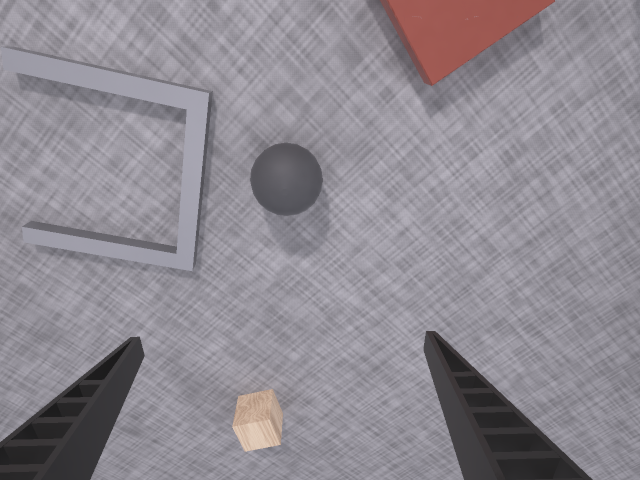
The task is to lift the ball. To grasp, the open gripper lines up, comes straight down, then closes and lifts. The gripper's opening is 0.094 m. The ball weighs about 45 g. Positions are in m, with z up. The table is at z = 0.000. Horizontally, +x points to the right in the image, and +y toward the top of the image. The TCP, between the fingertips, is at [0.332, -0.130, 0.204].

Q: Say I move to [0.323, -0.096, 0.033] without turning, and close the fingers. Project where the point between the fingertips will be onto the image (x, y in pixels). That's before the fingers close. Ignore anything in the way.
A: [284, 132]

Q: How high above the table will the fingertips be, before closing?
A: 0.033 m

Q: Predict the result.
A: The fingers miss it, and close on air.

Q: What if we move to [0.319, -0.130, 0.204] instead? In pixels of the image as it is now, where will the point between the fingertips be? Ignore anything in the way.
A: [246, 344]

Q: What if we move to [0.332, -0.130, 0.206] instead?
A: [283, 348]

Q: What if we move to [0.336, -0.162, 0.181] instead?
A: [300, 365]
